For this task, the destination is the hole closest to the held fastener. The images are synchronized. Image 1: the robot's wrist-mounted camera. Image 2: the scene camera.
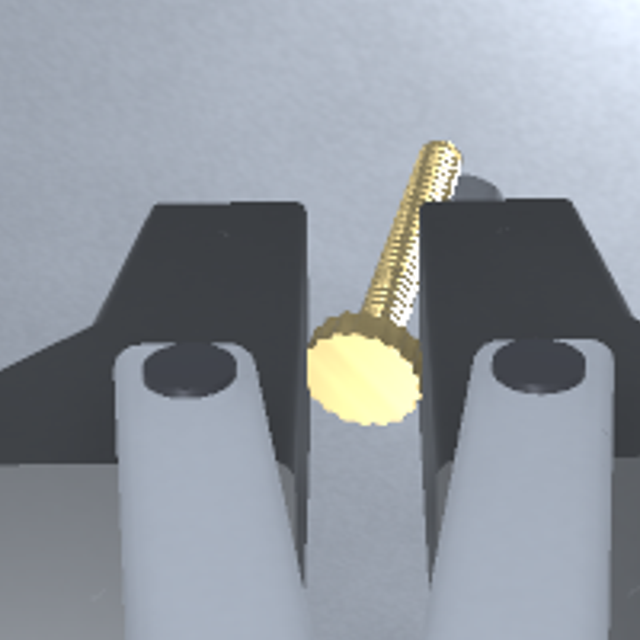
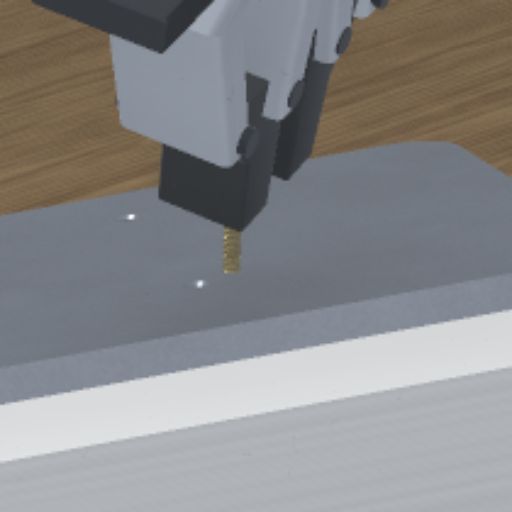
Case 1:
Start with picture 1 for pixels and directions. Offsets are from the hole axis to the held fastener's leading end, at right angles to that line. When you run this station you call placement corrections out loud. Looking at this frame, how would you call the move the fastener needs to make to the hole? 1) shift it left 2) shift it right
2
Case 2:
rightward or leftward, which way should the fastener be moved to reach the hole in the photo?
rightward
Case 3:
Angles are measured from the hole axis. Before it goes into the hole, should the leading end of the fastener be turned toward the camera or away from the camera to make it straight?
toward
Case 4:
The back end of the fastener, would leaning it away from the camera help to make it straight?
Yes
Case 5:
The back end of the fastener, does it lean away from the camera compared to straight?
No
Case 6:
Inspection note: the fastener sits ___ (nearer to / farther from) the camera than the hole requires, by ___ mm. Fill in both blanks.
Nearer to, 5.8 mm
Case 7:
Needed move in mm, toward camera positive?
-5.8 mm
